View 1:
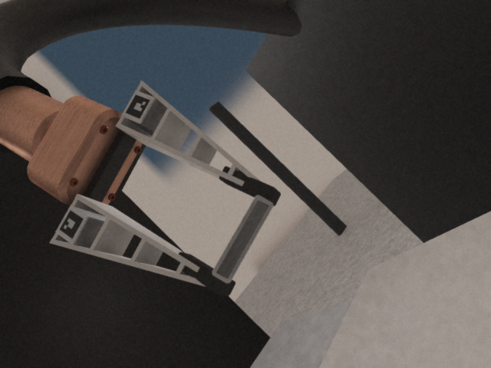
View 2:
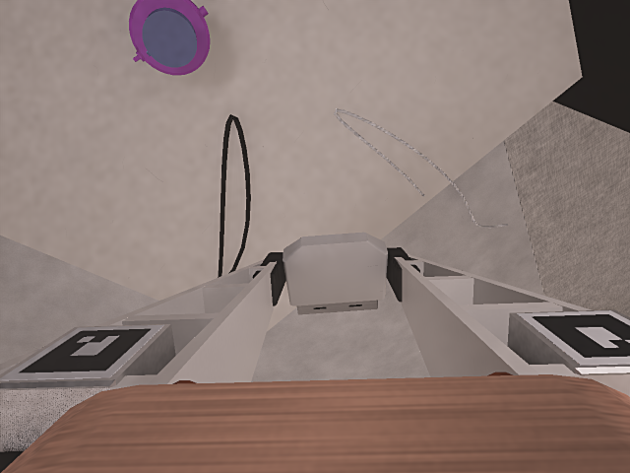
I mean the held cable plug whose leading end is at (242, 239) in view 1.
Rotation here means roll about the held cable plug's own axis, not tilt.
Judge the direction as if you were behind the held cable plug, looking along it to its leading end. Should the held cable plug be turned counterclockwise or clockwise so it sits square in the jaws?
Clockwise

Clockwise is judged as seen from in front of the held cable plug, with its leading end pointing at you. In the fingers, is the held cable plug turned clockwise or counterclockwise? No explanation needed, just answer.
Clockwise
